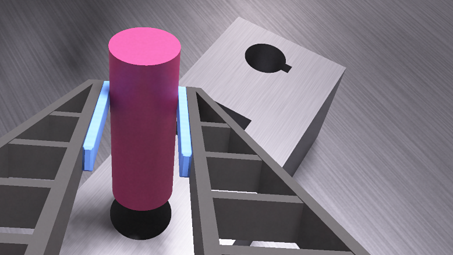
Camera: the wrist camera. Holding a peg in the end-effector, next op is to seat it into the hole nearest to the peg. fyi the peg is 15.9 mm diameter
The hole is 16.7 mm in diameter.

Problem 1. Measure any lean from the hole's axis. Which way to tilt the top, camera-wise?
Toward the camera.
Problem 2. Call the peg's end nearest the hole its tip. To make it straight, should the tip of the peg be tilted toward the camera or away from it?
The tip should be tilted 12° away from the camera.
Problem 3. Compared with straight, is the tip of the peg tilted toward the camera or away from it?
The tip is tilted 12° toward the camera.
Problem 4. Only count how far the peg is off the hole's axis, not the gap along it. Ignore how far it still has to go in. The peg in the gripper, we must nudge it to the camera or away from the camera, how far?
To the camera, 2.7 mm.
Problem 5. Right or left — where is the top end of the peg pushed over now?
It is pushed over to the left.
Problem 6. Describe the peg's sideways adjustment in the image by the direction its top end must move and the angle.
Right, 2°
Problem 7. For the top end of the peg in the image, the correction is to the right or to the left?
right
